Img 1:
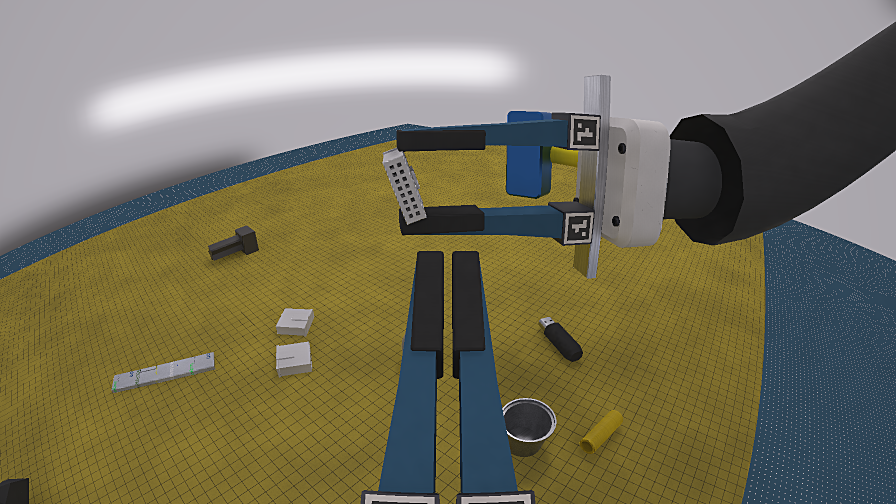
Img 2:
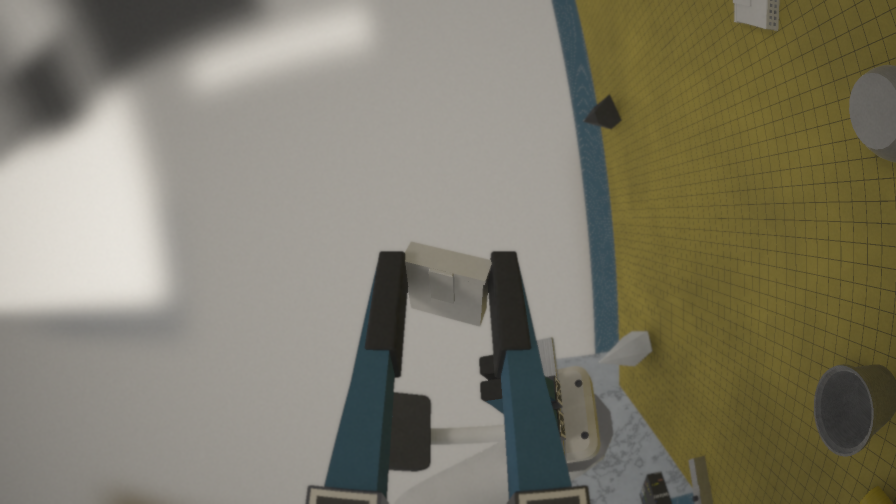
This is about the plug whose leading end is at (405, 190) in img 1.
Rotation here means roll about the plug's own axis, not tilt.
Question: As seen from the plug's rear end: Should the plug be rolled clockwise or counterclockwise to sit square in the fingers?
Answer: counterclockwise
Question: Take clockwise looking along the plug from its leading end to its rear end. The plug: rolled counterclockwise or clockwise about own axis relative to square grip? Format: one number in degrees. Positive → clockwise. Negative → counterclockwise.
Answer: -19
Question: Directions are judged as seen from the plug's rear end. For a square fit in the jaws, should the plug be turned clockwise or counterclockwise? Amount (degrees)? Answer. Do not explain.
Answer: 19 deg counterclockwise
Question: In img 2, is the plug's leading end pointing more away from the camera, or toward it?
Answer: away
